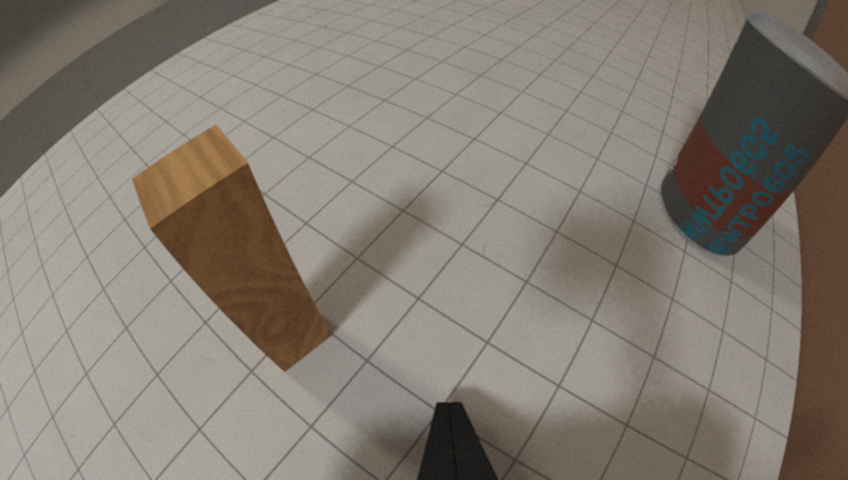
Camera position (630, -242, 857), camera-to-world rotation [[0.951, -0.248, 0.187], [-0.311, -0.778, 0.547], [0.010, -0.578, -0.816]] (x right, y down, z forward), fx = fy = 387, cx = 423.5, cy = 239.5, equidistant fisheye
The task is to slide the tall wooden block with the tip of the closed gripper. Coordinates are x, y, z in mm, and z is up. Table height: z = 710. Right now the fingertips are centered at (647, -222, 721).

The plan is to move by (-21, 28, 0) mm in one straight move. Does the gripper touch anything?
No.

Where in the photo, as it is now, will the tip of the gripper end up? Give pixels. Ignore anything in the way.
(368, 355)

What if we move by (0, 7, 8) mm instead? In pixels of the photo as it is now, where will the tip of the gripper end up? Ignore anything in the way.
(442, 384)

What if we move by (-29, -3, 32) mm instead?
(356, 426)

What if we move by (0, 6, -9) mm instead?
(441, 399)

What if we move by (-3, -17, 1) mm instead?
(456, 457)
